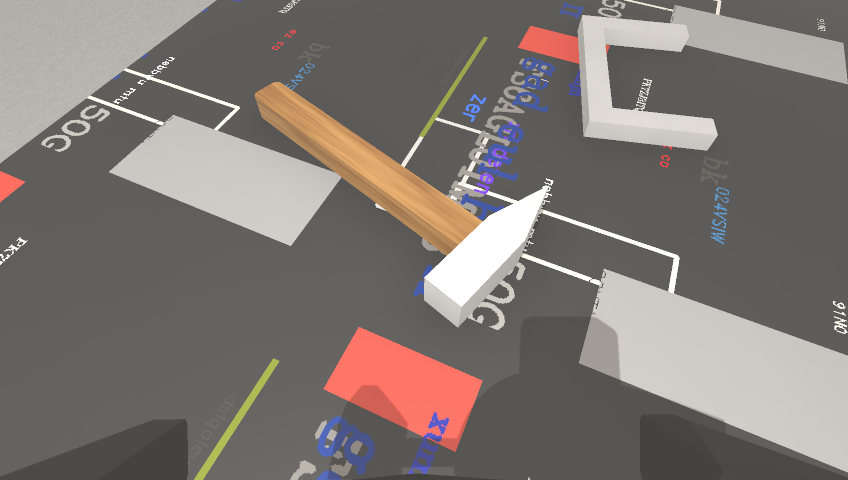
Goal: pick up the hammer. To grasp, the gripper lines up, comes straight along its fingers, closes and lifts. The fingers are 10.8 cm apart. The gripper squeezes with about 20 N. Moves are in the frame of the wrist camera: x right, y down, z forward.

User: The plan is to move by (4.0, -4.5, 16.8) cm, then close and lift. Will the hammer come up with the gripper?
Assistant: No.
